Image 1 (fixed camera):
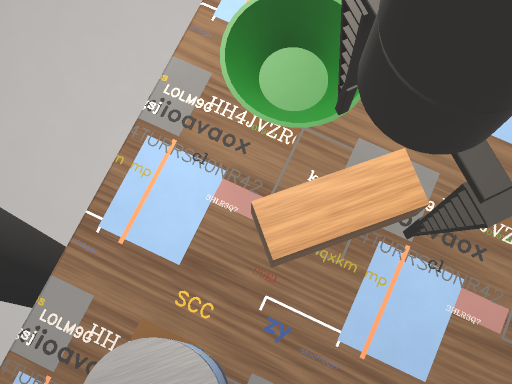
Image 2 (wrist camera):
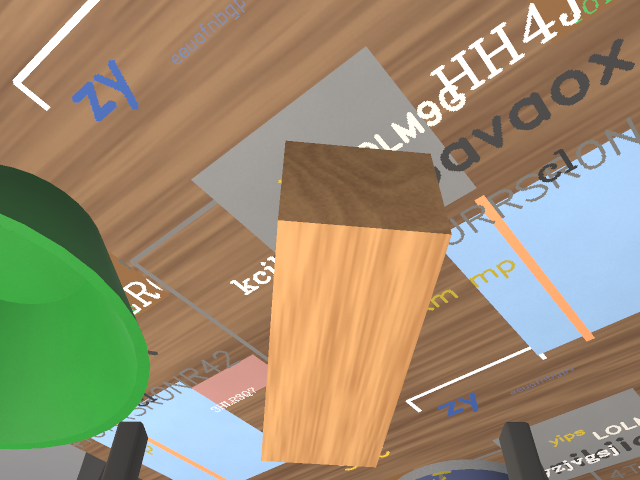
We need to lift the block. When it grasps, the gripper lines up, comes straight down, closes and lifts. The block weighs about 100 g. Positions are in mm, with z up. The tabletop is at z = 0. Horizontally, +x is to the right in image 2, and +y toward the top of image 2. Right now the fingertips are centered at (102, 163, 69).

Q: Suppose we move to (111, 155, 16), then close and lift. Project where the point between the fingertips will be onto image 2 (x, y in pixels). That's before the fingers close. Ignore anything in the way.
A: (353, 293)

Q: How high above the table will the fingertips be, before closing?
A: 16 mm

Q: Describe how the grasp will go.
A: It's held firmly, and lifts cleanly.
